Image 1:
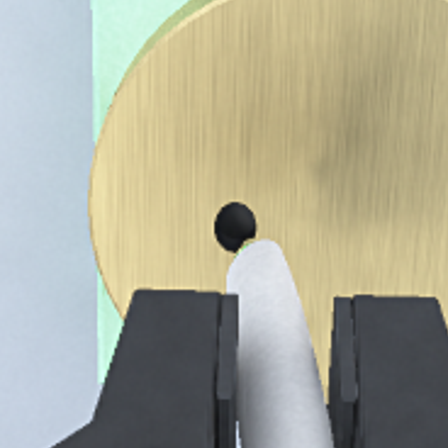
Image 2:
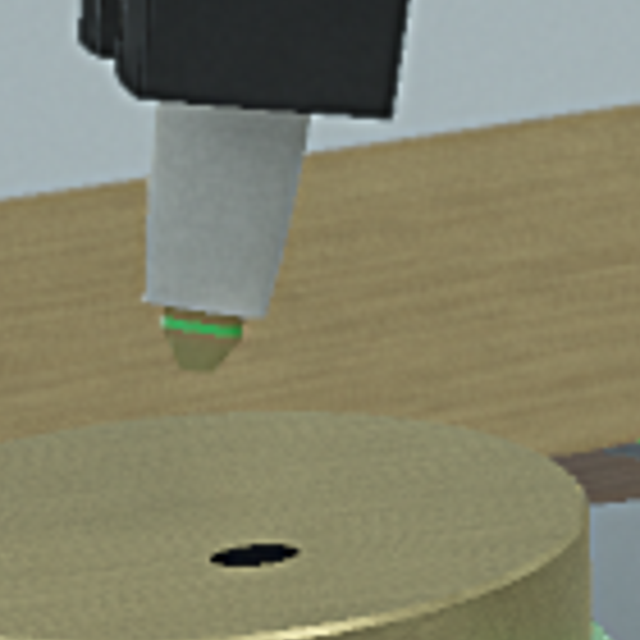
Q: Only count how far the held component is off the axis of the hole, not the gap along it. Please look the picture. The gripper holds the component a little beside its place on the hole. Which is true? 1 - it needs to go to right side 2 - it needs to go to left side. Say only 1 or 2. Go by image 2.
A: 1

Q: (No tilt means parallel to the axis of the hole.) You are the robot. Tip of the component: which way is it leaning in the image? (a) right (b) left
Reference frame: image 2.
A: b

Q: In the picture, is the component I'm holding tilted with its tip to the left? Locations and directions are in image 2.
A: Yes

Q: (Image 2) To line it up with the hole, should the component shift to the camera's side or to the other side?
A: the camera's side

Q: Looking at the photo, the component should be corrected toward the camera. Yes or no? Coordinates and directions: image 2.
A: Yes

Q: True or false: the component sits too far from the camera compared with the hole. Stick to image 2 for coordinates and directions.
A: True

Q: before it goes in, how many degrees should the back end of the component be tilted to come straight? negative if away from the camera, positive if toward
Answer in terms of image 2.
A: +9.6°
